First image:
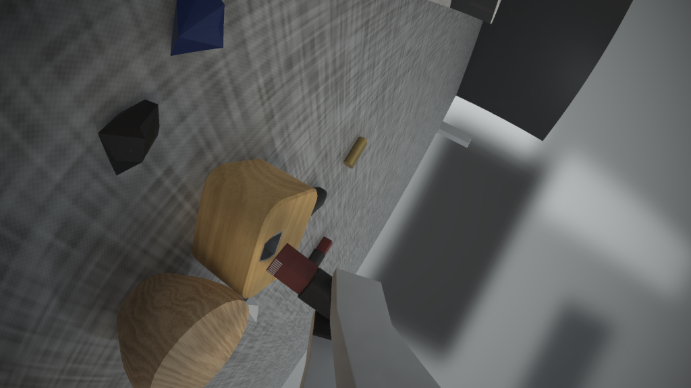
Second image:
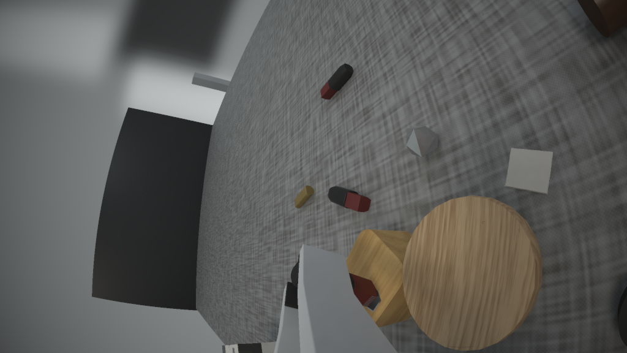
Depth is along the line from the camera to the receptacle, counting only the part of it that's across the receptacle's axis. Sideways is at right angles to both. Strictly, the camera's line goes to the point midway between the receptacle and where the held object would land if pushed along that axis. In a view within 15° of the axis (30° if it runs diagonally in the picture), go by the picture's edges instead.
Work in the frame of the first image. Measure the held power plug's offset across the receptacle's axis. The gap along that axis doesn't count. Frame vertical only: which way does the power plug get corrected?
Toward the top
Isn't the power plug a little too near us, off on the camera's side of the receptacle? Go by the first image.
No
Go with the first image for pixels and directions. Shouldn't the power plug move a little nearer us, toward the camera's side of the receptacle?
Yes
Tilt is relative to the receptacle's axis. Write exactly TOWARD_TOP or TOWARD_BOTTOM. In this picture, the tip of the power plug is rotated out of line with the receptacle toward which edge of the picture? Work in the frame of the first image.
TOWARD_TOP
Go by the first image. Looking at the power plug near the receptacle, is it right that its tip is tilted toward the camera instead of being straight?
Yes
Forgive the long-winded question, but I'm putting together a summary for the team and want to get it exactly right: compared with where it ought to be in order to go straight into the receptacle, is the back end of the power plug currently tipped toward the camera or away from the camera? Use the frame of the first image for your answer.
Away
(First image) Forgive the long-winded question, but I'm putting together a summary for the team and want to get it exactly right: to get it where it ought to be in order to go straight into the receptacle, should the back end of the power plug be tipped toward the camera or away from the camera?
Toward
